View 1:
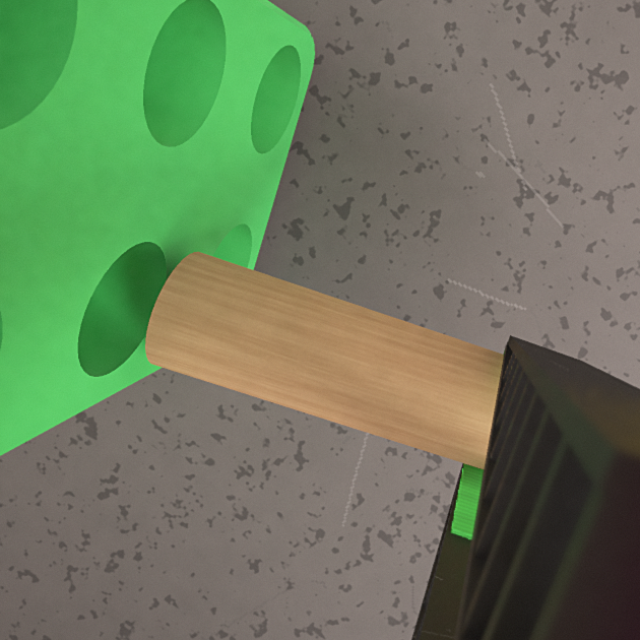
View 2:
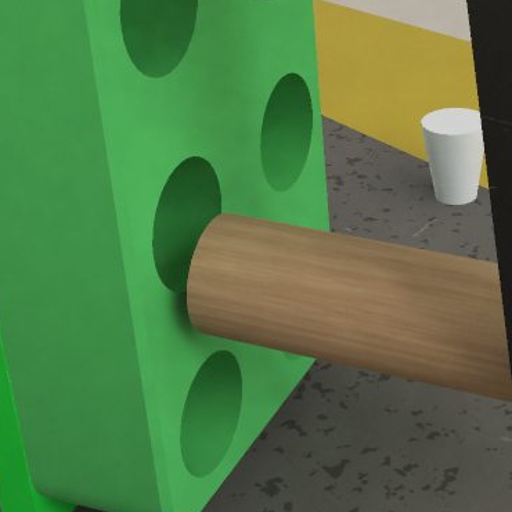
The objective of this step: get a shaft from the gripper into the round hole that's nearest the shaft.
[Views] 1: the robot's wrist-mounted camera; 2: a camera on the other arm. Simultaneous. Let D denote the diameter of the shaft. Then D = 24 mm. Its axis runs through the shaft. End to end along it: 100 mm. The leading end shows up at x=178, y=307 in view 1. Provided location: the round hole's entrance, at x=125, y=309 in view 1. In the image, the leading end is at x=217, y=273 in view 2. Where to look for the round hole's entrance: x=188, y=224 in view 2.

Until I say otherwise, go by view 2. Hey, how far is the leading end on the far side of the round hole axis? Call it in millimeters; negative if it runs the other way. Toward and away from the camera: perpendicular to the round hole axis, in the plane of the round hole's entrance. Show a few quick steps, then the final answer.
View 2: leading end at x=217, y=273, round hole at x=188, y=224
View 1: leading end at x=178, y=307, round hole at x=125, y=309
Let g be the gap along the axis, d the offset away from view 2's camera, and s the offset downward in view 2
s ≈ 8.4 mm
In view 2 it looks 6.9 mm out along the axis: 0.88 g + 0.48 d - 0.01 s = 6.9
In view 1 it looks -3.6 mm across the axis (down is positive): -0.98 d + 0.2 s = -3.6
Solving: g = 5.0 mm, d = 5.4 mm
=> +5.4
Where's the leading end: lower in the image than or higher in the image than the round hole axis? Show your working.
Leading end at x=217, y=273, round hole at x=188, y=224
Gap along the axis ≈ 5.1 mm
Pushed straight in, it lands at x=194, y=269
Its miss has a component of 43.5 px toward the bottom of the picture
Scale that way ≈ 5.15 px/mm
Offset = 43.5 / 5.15 = 8.4 mm
=> Lower
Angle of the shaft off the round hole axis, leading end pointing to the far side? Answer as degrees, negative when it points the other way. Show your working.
Leading end at x=217, y=273
50 mm back along its center line: x=460, y=323
If it were straight, that would be at x=460, y=314
The difference has a component of 1.8 px to the far side
At about 1.54 px/mm, that's 1.8 / 1.54 = 1.2 mm
Its back end leans asin(1.2 / 50) = 1° that way, so its leading end points to the near side
=> -1
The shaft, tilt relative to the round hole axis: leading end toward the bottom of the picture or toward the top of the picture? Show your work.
Leading end at x=217, y=273
50 mm back along its center line: x=460, y=323
If it were straight, that would be at x=460, y=314
The difference has a component of 8.9 px toward the bottom of the picture
At about 5.51 px/mm, that's 8.9 / 5.51 = 1.6 mm
Its back end leans asin(1.6 / 50) = 2° that way, so its leading end points toward the top of the picture
=> Up
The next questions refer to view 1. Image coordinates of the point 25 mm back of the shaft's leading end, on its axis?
x=299, y=347
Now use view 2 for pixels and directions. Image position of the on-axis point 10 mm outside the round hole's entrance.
x=234, y=231
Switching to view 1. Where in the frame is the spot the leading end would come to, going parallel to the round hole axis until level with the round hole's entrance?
x=154, y=299
